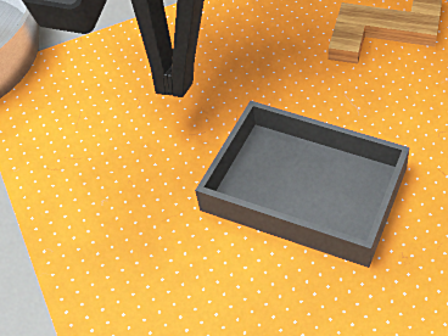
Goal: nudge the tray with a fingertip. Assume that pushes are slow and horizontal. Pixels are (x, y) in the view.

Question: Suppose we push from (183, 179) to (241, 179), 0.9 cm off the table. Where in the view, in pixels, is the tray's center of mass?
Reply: (306, 182)

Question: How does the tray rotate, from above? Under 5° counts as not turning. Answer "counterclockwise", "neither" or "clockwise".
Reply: neither
